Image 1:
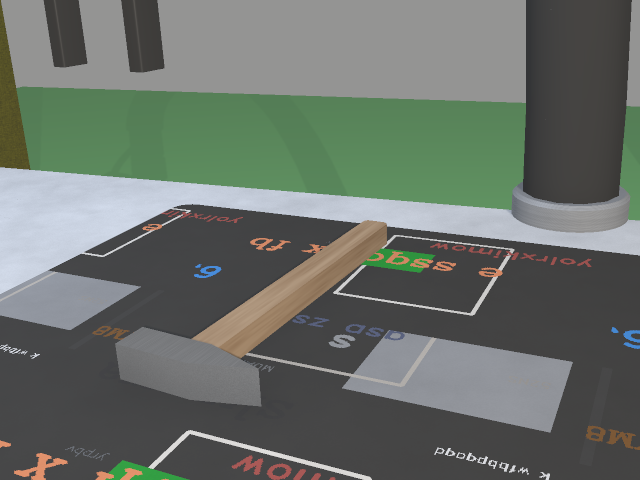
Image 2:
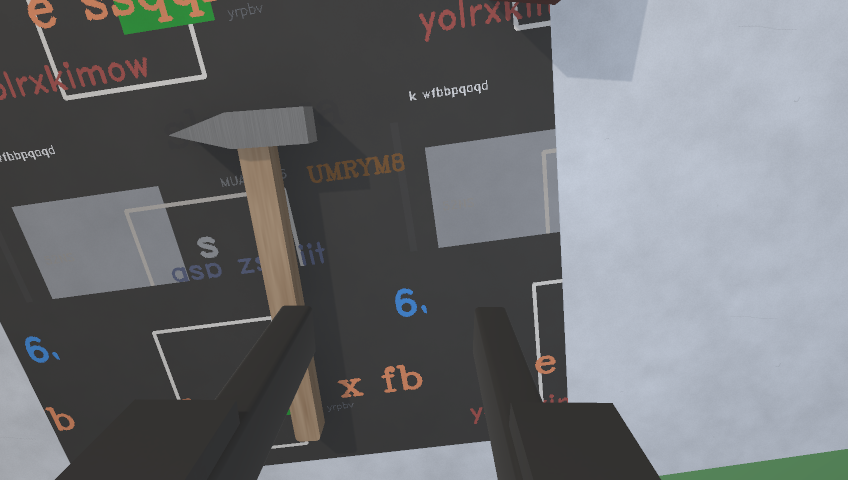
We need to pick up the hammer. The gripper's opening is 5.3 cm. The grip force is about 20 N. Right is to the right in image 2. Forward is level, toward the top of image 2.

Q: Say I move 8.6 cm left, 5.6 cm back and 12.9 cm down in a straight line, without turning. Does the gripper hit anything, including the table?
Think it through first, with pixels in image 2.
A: Path of the gripper's tip: (393, 330) to (280, 307)
Height above the table: 14.8 cm to 1.9 cm
Nothing is in the way.
Answer: No.
